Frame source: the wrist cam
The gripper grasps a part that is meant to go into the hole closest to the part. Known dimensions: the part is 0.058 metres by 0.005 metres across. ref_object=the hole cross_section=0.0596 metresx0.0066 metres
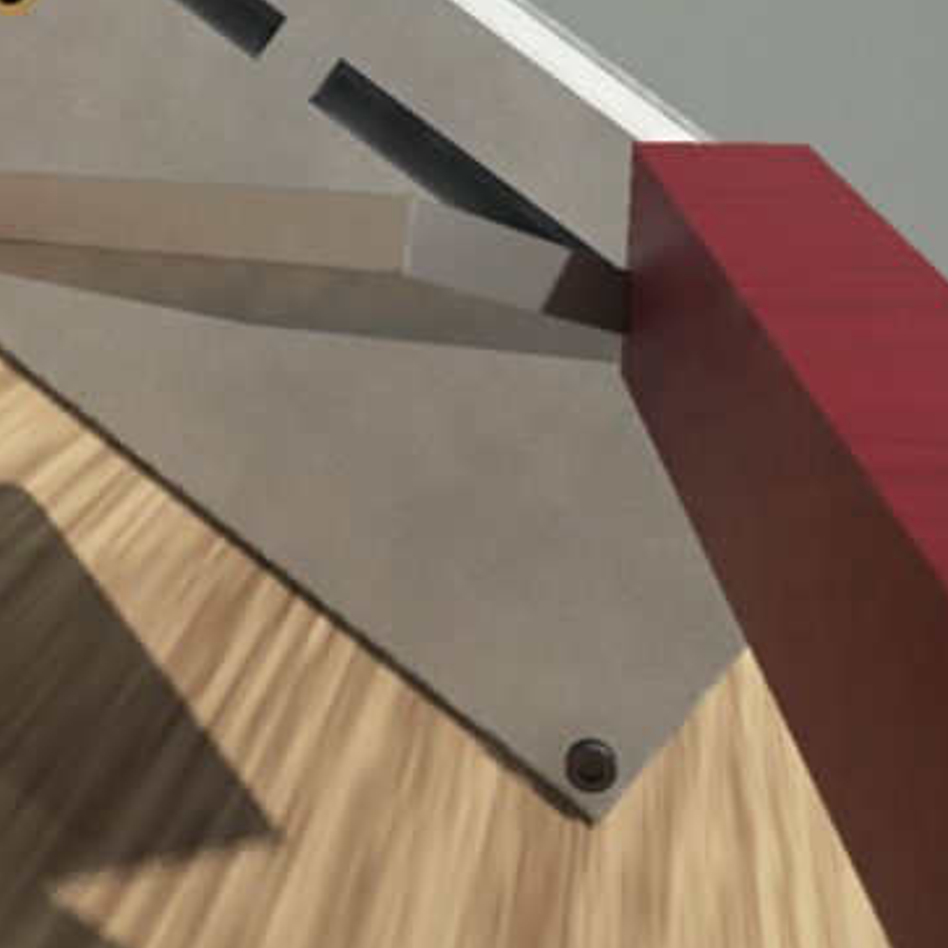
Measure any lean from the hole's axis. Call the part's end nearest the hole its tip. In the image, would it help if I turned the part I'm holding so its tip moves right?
No

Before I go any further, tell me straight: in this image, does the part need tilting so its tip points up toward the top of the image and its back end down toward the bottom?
Yes

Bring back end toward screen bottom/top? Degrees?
Toward screen bottom, 17°

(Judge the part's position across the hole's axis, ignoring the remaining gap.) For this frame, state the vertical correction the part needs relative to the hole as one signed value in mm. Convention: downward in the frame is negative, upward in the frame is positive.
+3 mm

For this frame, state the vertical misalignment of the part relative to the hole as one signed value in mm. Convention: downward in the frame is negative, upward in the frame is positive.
-3 mm

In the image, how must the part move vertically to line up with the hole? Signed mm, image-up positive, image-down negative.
+3 mm

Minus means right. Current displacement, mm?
1 mm

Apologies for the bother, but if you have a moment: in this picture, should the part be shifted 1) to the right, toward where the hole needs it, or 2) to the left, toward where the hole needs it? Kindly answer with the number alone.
1

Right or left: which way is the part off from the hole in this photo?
It's off to the left.

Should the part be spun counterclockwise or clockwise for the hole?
Clockwise

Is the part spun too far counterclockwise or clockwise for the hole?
Counterclockwise

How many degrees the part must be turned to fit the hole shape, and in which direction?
35° clockwise
